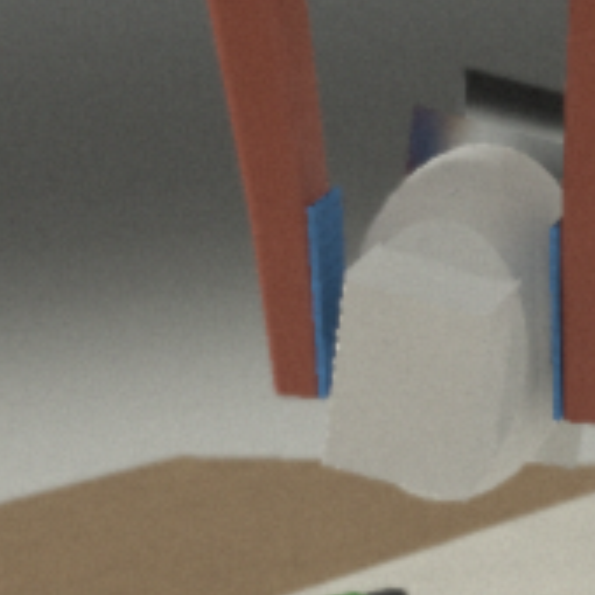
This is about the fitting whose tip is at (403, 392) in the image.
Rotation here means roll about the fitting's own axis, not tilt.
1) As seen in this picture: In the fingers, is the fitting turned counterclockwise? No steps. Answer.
No
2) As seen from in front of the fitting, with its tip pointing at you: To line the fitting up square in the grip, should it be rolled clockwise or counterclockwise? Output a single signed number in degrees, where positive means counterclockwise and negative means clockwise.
10.1
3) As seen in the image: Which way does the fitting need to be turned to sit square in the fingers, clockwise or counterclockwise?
Counterclockwise
